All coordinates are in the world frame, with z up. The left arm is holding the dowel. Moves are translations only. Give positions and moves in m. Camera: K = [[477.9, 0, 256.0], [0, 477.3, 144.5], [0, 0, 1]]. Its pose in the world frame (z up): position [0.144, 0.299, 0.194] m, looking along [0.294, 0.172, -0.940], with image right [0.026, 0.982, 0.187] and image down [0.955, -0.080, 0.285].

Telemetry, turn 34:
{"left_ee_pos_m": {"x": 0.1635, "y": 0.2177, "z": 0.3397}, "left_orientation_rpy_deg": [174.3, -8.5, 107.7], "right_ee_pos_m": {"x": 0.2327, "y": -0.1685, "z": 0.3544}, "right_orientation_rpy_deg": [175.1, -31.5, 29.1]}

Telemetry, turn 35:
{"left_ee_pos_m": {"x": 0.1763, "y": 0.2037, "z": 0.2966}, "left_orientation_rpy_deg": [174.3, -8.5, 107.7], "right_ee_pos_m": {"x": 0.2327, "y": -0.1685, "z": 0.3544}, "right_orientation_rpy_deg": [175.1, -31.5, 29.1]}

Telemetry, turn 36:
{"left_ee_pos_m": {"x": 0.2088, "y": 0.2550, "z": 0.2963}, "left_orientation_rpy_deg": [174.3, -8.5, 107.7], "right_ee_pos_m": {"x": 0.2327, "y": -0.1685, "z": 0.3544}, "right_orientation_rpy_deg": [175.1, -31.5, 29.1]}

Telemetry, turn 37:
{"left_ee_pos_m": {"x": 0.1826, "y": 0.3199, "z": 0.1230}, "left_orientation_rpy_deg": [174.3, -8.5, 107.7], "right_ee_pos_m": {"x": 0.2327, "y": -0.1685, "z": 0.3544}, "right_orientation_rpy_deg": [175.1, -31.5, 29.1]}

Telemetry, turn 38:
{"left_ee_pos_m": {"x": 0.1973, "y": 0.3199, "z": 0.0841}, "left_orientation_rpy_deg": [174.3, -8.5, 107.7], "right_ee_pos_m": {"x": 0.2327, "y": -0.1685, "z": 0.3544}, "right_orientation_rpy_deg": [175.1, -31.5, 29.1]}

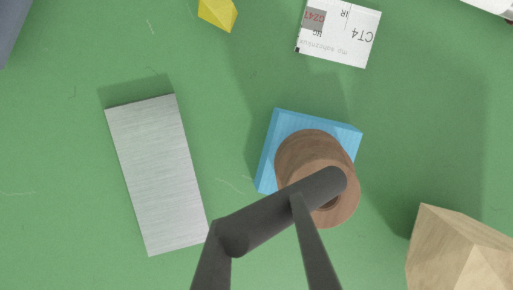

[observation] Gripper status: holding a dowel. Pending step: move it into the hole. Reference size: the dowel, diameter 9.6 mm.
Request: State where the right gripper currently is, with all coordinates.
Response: {"x": 0.2327, "y": -0.1685, "z": 0.3544}
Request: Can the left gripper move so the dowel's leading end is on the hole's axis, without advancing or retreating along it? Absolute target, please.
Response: {"x": 0.2053, "y": 0.3181, "z": 0.0842}
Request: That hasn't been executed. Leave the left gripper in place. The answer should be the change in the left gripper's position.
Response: {"x": 0.0000, "y": 0.0000, "z": 0.0000}
